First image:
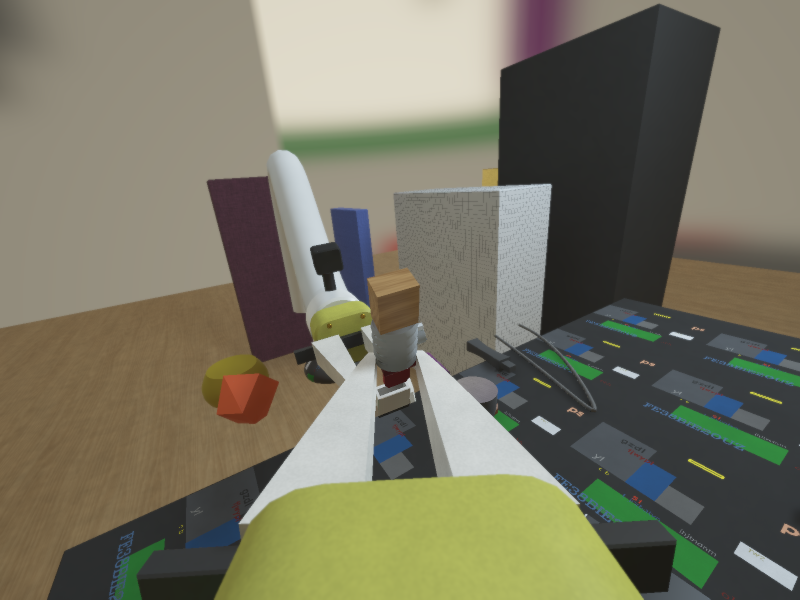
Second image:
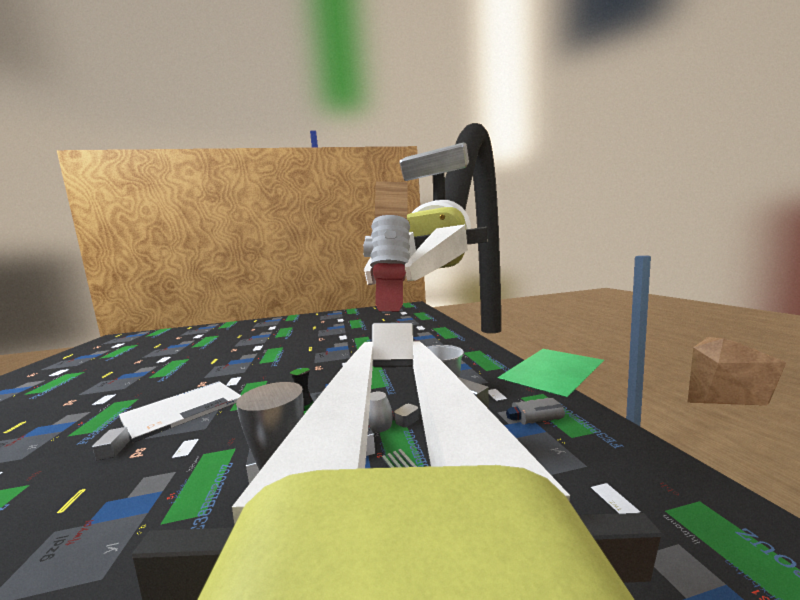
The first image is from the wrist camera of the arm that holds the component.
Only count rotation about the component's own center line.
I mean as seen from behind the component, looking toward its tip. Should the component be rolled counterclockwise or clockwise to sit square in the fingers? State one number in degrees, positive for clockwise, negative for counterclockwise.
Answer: 20
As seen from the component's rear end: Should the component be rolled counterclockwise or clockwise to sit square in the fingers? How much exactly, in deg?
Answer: 20° clockwise
